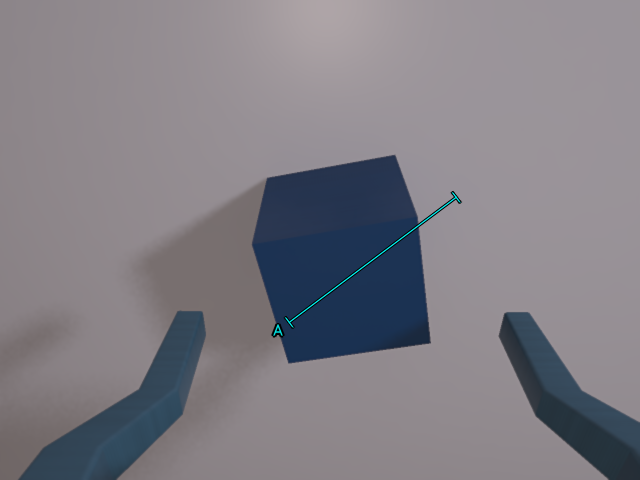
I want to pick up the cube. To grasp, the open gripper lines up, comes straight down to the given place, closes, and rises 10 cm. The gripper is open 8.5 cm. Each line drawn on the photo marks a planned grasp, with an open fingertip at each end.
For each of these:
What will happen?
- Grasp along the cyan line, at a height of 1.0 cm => It slips out as the fingers close.
